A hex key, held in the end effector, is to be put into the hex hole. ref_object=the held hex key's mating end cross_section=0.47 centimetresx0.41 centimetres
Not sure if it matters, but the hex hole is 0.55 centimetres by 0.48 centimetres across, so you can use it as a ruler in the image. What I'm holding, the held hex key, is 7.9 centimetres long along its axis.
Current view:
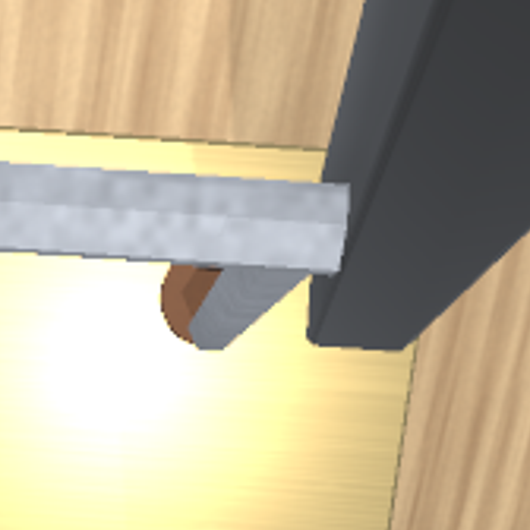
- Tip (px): (211, 329)
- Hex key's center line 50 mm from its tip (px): (253, 278)
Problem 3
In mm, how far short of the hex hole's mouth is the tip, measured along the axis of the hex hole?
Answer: Can't tell exactly when looking along the axis: about 0 to 7 mm. A look from the side would help.
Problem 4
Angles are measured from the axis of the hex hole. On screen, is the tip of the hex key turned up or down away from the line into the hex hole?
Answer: down
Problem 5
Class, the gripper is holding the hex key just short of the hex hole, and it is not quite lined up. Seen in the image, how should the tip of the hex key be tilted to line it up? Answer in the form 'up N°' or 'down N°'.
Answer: up 3°
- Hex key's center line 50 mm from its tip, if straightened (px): (249, 315)
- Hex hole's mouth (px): (209, 294)
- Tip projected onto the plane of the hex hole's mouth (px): (211, 329)
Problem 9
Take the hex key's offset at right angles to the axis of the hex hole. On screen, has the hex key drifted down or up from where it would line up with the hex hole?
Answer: Down
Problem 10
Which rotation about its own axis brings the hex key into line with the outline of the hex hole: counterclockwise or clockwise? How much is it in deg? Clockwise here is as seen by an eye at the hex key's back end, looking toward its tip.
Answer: 0 degrees
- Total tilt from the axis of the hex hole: 3 degrees
